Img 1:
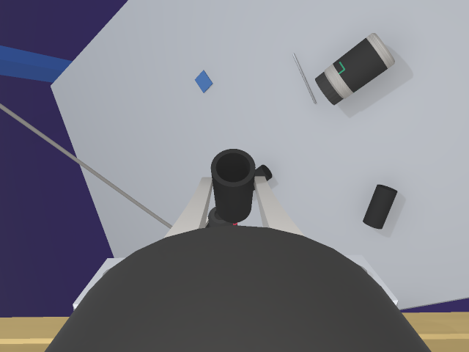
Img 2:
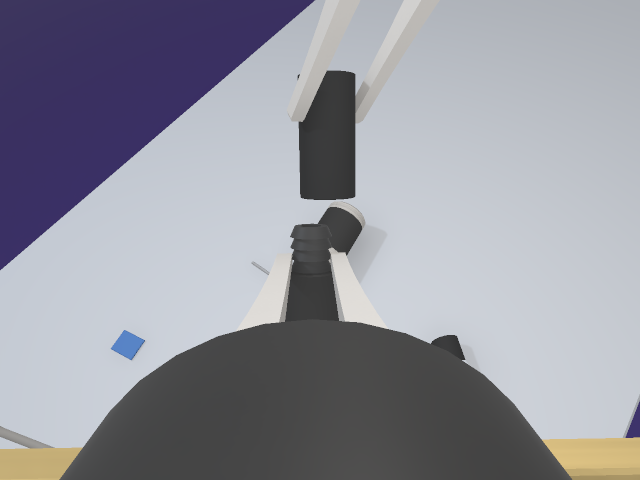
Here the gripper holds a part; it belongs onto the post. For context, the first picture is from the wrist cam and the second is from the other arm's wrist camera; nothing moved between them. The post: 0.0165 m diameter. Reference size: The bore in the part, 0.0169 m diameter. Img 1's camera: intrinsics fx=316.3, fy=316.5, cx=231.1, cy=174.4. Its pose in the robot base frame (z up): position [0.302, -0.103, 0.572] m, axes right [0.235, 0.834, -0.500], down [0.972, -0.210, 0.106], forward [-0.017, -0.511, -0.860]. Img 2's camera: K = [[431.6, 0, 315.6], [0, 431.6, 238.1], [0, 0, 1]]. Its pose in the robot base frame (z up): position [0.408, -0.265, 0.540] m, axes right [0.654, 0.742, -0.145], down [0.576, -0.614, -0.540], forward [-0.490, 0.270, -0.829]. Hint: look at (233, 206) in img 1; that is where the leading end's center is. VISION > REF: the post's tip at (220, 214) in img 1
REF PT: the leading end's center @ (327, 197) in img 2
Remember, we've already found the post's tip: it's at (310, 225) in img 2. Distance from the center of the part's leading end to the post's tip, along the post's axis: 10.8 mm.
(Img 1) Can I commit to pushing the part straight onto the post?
Not yet. Shift the part 8.2 mm to the left. Then guide it straight on.
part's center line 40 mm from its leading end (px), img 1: (233, 173)
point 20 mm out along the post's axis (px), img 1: (220, 199)
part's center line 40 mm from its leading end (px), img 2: (326, 91)
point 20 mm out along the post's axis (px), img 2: (310, 174)
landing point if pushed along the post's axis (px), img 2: (328, 224)
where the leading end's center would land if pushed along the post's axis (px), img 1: (233, 213)
